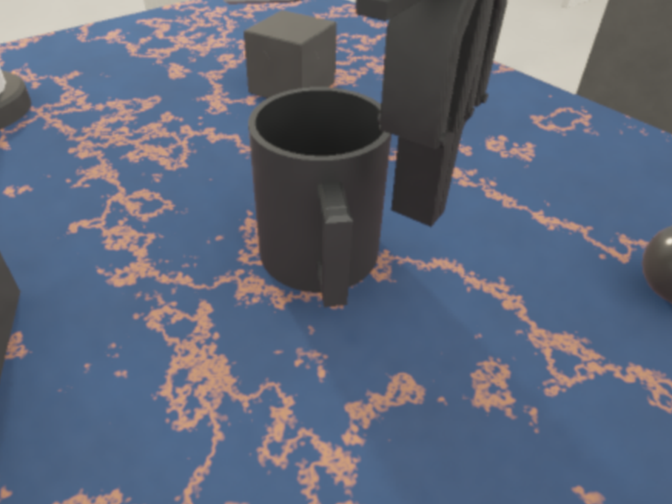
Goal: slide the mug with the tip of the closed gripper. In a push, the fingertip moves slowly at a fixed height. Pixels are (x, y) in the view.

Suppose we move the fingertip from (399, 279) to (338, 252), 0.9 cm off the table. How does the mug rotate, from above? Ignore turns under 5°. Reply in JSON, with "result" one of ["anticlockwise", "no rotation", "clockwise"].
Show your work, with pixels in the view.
In the view, it goes mostly left.
The center of mass is at (320, 205). Projected to the push's height, it's at (320, 244).
The push's line passes through the center of mass.
Pushing left, through the center of mass, slides it with almost no turn.
Answer: {"result": "no rotation"}
